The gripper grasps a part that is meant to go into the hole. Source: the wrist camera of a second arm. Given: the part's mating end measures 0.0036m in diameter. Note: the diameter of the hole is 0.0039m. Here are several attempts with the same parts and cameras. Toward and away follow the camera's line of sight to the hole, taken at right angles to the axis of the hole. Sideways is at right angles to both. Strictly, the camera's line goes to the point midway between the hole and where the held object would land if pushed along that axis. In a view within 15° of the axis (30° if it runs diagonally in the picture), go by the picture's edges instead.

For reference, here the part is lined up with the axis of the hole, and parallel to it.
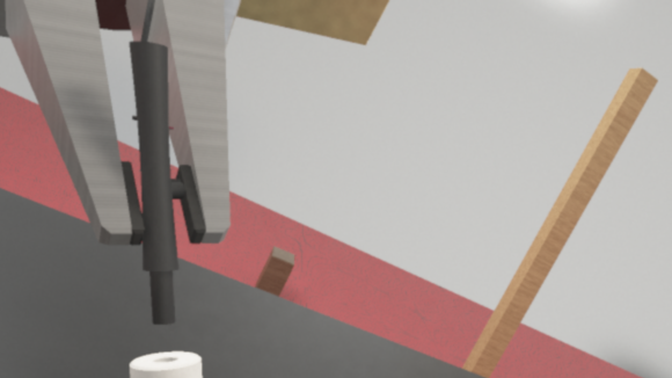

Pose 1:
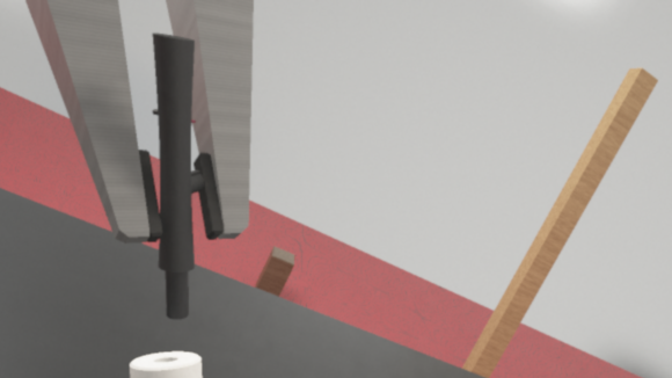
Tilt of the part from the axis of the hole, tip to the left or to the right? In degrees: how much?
2° left

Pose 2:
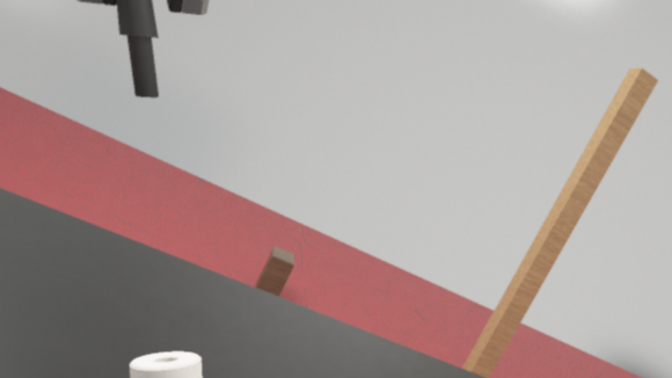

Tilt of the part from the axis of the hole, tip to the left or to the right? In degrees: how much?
4° right

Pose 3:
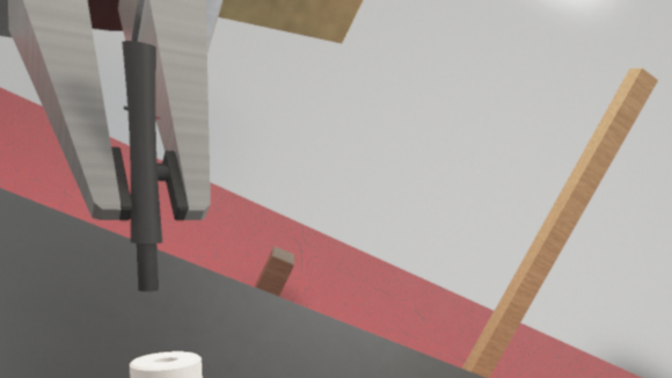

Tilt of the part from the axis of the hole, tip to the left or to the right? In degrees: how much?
1° left

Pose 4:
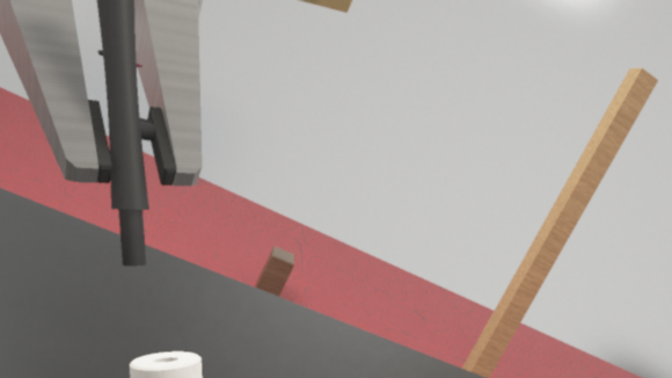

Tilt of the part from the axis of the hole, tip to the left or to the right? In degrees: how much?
1° right

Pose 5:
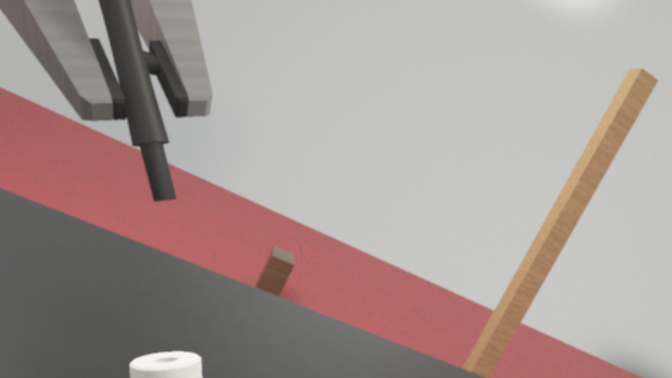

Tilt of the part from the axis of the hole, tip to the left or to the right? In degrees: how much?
10° right

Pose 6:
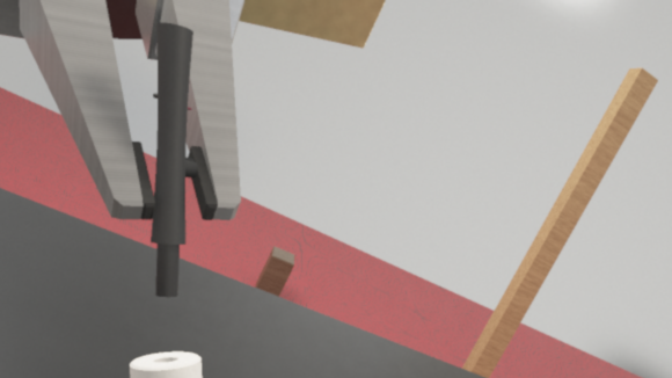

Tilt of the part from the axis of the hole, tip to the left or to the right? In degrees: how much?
4° left

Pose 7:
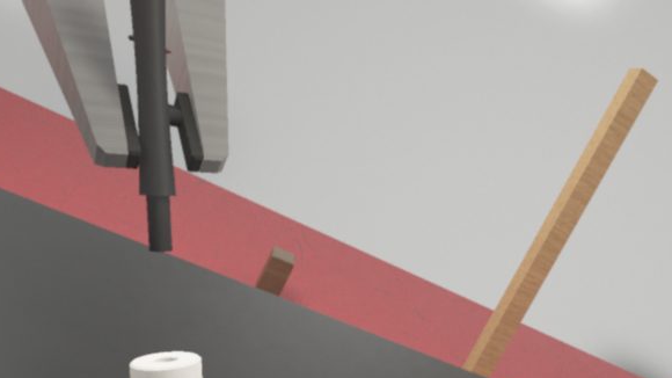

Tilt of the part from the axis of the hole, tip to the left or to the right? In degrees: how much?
0°
